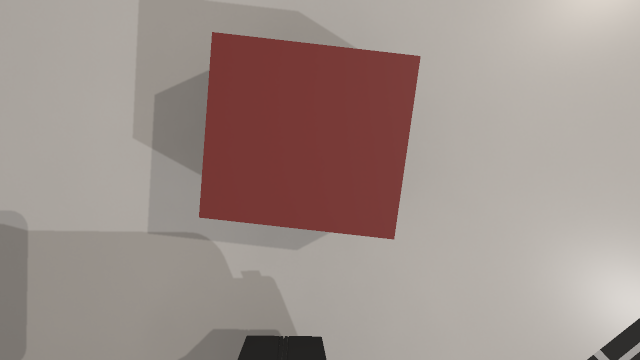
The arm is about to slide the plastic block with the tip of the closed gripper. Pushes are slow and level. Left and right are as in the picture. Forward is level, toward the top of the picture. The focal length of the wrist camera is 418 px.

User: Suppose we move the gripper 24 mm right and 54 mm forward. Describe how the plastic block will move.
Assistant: It slides, and turns counterclockwise by about 30° (seen from above).
